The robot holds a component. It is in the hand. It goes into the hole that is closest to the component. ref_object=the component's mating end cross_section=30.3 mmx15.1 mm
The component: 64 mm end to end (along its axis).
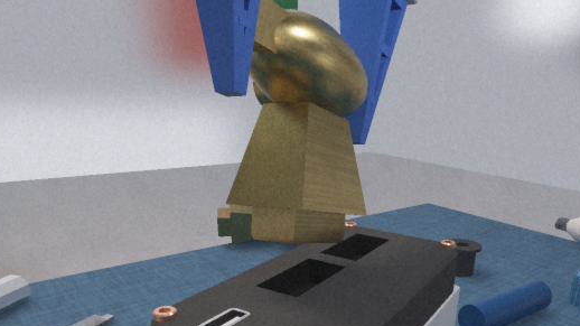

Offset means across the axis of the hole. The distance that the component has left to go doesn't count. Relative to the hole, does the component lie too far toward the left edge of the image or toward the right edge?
It lies too far toward the left edge.

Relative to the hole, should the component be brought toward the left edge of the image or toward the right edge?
It should be brought toward the right edge.

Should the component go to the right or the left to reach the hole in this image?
The right

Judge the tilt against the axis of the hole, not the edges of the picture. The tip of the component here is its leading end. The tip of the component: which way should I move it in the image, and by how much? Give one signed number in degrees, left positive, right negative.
-3.5°

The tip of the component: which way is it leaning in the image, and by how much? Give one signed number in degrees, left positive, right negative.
3.5°

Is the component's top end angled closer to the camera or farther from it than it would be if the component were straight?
It's angled farther from the camera.

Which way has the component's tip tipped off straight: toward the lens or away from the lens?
Toward the lens, by 15.0°.

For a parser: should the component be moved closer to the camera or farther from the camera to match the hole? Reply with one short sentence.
It should be moved farther from the camera.
